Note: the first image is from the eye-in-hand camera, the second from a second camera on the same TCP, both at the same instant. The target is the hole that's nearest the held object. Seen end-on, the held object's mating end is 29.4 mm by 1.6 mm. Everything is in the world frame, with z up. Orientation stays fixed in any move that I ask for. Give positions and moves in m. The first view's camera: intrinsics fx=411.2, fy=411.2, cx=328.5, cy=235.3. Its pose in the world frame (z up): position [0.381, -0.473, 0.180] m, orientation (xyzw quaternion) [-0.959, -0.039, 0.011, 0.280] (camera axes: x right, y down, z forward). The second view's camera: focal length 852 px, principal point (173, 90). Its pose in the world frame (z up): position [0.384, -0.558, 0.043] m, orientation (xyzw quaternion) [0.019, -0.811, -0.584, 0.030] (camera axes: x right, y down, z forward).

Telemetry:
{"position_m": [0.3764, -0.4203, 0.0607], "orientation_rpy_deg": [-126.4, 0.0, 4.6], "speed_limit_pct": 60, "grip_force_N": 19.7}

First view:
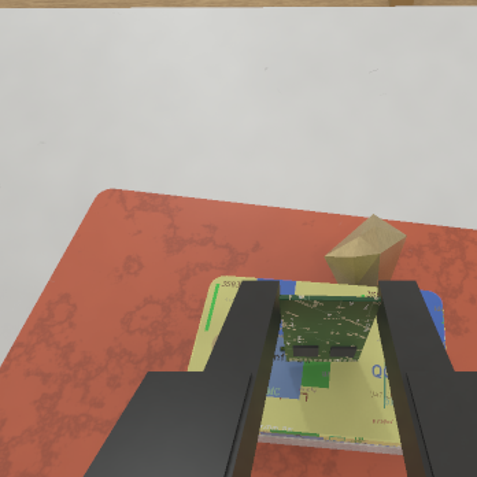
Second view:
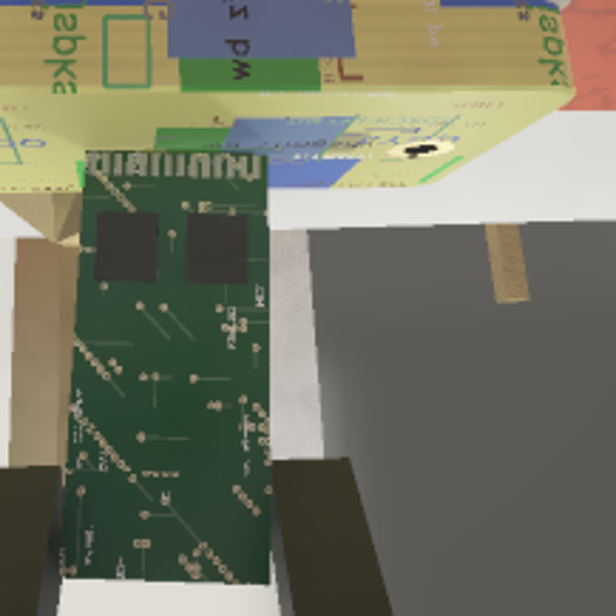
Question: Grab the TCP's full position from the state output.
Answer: [0.3764, -0.4203, 0.0607]
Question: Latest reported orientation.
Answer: [-126.4, 0.0, 4.6]
